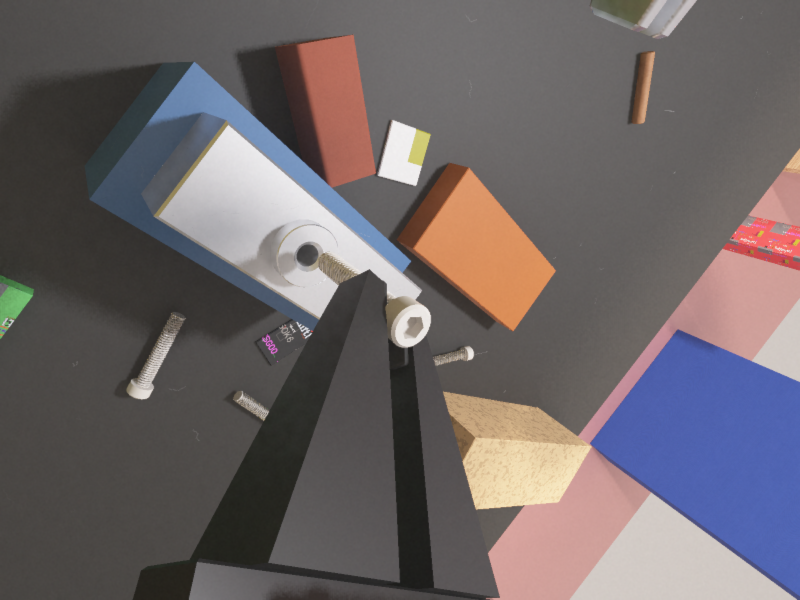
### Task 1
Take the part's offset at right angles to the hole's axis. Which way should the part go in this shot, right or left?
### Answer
It should go left.
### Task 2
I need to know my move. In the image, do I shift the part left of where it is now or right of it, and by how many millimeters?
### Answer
Left of it, 1.9 mm
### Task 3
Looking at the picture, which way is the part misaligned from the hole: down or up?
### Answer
Up
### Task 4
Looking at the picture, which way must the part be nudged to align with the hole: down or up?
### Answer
Down
